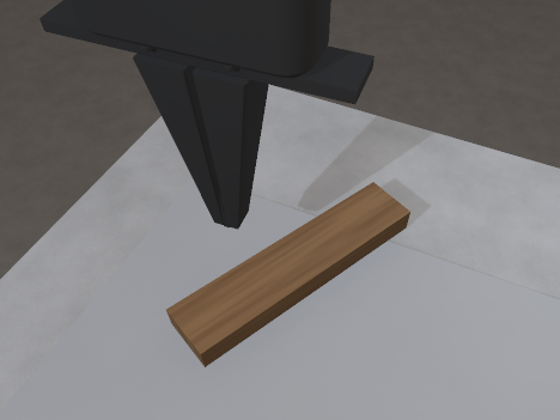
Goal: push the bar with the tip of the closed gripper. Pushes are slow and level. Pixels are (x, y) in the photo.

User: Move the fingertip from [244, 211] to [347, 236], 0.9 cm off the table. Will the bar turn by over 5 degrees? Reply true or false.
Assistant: true

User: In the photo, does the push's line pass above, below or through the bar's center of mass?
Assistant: Above it

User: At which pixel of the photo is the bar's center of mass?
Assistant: [298, 264]

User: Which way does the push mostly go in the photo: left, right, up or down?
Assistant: right
